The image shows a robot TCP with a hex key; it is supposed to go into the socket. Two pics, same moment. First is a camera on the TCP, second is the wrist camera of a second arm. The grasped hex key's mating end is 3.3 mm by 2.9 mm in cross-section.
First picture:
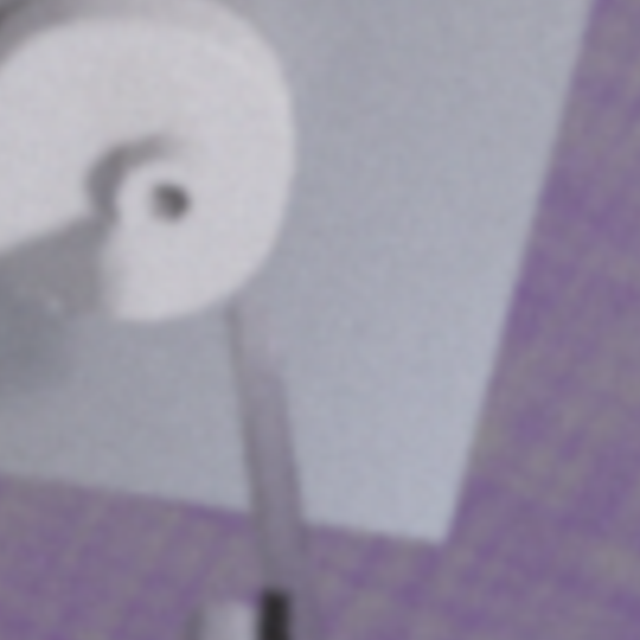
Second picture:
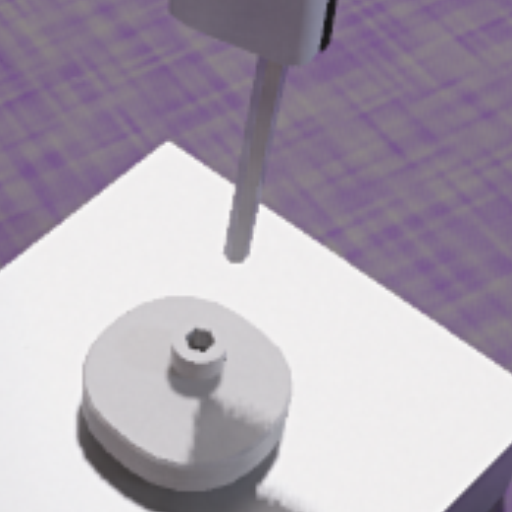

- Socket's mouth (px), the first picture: [166, 203]
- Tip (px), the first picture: [247, 310]
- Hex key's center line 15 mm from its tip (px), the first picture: [270, 460]
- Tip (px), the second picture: [235, 255]
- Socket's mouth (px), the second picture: [199, 339]
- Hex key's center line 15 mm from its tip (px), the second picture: [252, 167]
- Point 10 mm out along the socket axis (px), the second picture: [204, 291]
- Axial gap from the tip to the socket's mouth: 12 mm
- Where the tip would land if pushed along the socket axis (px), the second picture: [228, 312]
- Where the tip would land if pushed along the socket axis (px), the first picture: [242, 212]
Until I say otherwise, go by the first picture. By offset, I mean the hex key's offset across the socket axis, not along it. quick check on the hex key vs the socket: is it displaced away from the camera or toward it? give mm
away from the camera, 1 mm
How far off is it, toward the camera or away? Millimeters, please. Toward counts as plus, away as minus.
-1 mm
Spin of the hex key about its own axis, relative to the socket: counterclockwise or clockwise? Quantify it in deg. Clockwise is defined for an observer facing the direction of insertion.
Hard to tell from this view: probably between 16° clockwise and 16° counterclockwise. I'd look again from closer, or from another side.
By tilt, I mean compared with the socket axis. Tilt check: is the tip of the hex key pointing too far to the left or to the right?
left
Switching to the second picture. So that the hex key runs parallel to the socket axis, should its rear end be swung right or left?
Left
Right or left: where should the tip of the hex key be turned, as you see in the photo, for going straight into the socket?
right
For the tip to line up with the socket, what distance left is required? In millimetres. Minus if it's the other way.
3
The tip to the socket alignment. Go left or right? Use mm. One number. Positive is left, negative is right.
3
